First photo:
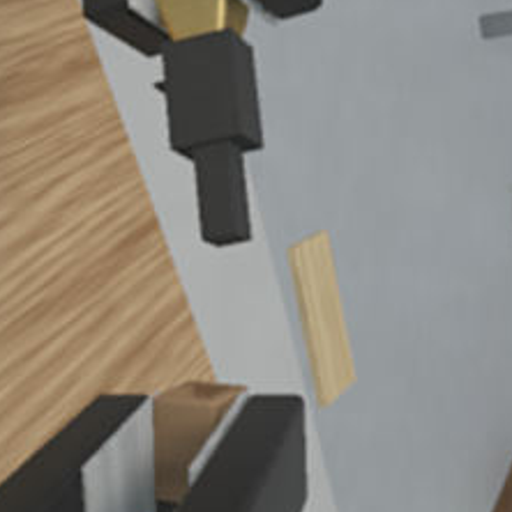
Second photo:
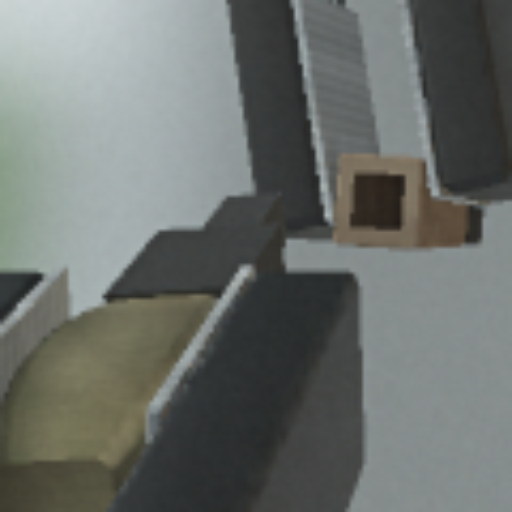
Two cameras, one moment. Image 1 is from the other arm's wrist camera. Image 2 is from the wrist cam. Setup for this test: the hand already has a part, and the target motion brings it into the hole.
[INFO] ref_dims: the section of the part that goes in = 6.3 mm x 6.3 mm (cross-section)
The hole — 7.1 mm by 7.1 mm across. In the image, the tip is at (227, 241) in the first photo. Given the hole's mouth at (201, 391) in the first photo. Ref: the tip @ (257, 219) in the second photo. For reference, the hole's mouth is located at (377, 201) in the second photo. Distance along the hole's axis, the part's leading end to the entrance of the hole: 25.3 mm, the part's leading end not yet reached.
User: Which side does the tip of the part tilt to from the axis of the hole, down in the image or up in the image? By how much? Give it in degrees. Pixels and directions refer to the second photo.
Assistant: 17.6° up
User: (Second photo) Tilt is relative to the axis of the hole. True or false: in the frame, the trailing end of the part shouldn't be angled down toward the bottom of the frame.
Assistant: True
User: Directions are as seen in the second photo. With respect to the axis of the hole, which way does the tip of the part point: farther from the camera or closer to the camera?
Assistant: Farther
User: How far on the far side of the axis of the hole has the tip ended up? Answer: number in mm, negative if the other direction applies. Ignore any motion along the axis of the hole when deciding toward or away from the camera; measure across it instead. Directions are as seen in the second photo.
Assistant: +4.0
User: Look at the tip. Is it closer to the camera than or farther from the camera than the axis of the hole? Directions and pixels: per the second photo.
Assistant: Farther
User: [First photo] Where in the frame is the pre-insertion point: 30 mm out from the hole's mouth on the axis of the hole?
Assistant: (198, 213)
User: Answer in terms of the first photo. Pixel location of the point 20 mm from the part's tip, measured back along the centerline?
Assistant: (215, 128)
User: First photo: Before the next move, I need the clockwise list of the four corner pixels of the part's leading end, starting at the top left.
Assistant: (200, 241), (236, 233), (252, 241), (218, 248)
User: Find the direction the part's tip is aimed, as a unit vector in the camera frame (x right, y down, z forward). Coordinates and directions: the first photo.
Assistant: [0.15, 0.96, -0.23]
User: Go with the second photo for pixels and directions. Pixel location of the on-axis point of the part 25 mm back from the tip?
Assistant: (203, 297)
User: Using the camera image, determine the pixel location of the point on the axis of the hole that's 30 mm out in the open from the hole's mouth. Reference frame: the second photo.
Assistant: (271, 201)
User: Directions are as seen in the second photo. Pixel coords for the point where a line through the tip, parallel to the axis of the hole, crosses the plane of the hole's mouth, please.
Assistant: (348, 217)
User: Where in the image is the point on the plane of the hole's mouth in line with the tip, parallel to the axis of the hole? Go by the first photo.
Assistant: (229, 389)
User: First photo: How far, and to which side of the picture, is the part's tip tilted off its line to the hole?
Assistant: 4.4° to the right
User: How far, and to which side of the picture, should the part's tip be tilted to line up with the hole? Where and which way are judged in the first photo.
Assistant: 4.4° to the left
